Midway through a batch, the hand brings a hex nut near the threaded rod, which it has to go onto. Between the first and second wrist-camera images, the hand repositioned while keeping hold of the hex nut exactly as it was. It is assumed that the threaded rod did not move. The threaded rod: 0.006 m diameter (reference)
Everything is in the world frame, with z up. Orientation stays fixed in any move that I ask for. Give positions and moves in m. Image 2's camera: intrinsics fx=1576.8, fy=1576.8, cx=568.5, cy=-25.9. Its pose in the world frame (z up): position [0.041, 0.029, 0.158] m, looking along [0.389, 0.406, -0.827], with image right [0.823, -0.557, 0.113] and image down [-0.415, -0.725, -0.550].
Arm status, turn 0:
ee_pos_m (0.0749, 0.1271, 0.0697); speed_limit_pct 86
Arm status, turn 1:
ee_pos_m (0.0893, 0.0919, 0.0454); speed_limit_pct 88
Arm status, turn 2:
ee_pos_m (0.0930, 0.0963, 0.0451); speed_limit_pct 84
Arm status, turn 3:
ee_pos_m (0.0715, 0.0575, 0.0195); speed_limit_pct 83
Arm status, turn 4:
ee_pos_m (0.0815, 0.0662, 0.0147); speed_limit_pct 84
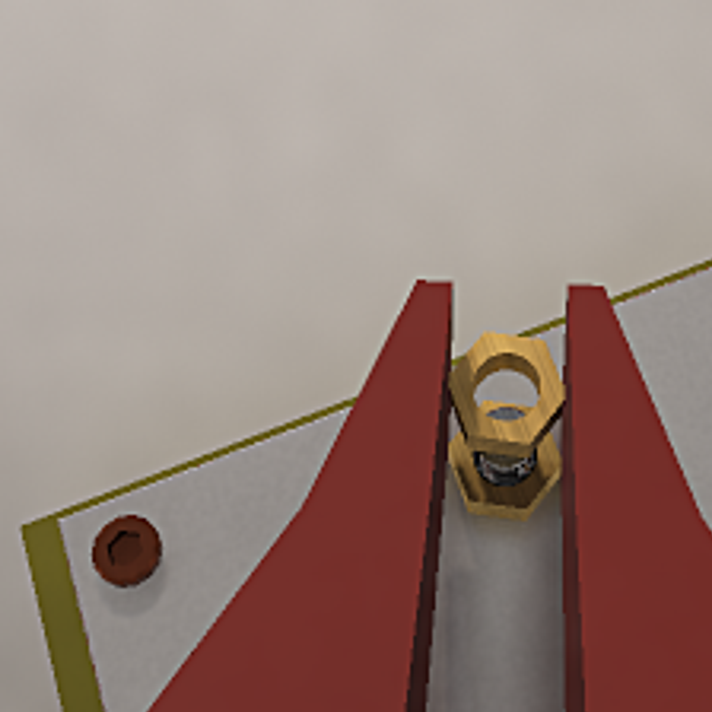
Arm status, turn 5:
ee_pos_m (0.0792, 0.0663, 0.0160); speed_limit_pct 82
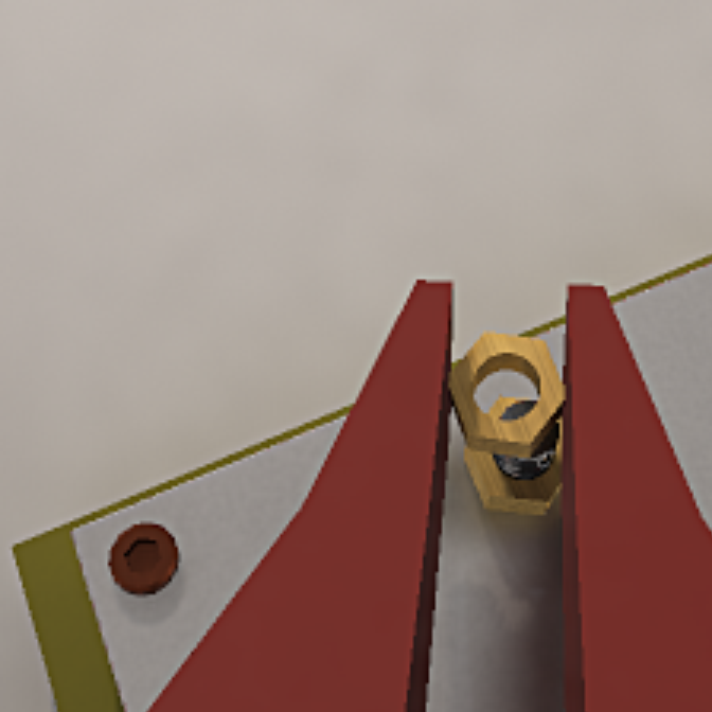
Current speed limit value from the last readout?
82%
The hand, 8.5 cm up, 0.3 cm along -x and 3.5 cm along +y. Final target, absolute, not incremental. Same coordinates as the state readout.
(0.0762, 0.1013, 0.1010)
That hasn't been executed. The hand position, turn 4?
(0.0815, 0.0662, 0.0147)
